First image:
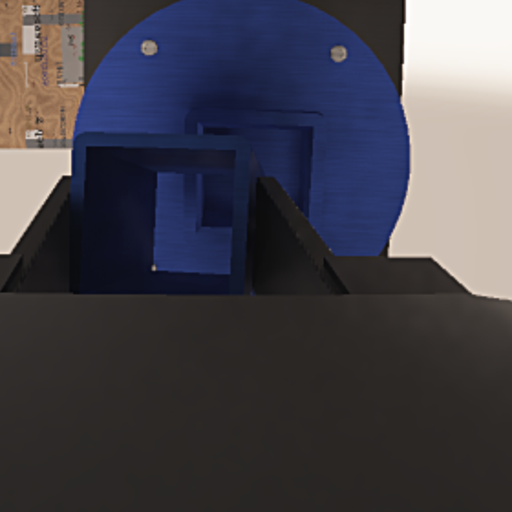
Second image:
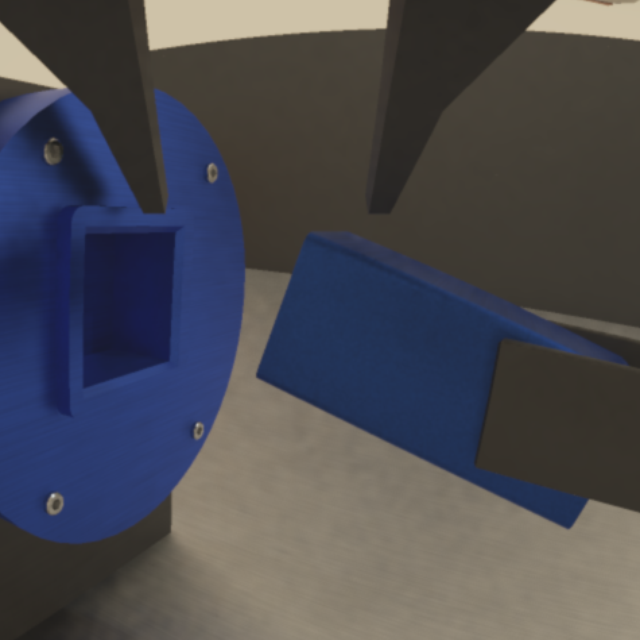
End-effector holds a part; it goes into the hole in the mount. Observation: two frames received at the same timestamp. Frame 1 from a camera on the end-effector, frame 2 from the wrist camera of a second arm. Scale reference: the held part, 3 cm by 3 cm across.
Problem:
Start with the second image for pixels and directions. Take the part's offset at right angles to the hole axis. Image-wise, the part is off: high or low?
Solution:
High
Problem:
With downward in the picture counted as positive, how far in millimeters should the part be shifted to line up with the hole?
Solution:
+6.1 mm
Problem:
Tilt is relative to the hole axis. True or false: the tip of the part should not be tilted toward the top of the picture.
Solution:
True
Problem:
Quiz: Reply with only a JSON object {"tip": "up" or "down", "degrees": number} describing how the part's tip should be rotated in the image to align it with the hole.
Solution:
{"tip": "down", "degrees": 15}
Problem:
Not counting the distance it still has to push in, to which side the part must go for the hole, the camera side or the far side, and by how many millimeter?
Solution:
To the camera side, 12.2 mm.
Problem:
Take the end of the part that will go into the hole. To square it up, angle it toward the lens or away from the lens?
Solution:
Away from the lens
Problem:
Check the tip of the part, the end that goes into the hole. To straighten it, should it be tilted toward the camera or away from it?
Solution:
Away from it
